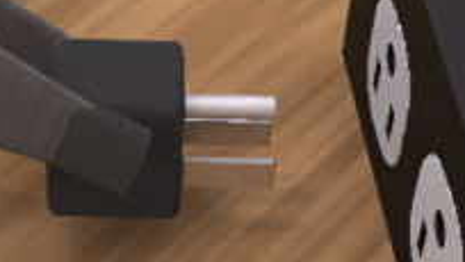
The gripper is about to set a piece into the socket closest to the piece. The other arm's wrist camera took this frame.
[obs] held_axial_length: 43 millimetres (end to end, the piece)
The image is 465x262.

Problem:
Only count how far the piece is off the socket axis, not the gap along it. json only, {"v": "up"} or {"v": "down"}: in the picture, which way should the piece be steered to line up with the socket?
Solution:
{"v": "up"}
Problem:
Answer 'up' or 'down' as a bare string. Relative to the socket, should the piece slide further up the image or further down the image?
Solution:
up
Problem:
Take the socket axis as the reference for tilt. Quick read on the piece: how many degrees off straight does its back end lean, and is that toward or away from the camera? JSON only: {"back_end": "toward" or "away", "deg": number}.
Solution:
{"back_end": "away", "deg": 4}
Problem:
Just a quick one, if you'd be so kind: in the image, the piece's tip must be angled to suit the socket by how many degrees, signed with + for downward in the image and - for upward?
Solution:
-4°
